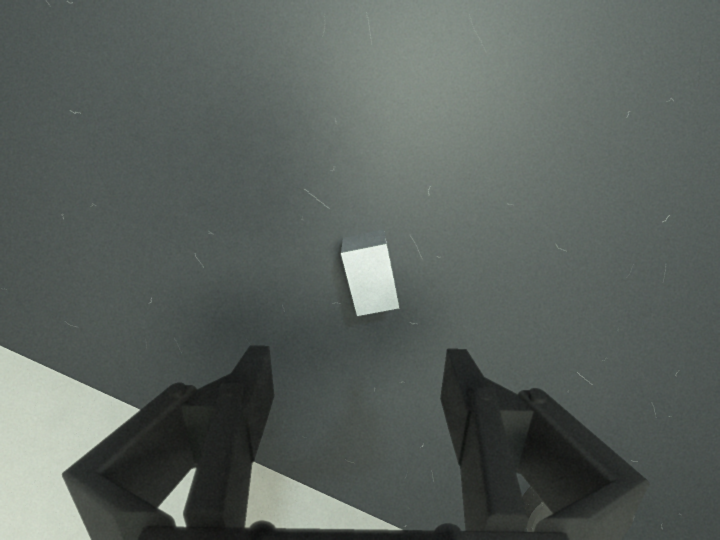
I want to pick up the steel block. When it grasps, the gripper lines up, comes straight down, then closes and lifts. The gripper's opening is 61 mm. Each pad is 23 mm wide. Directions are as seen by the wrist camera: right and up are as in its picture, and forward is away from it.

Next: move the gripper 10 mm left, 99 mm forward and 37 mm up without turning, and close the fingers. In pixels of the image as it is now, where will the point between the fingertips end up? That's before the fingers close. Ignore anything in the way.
[342, 269]

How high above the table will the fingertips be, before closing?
12 mm

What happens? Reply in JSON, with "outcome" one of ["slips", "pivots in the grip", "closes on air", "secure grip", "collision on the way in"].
{"outcome": "collision on the way in"}

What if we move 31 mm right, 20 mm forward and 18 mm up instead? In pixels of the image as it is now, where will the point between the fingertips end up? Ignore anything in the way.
[434, 315]

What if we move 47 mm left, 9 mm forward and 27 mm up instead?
[233, 294]
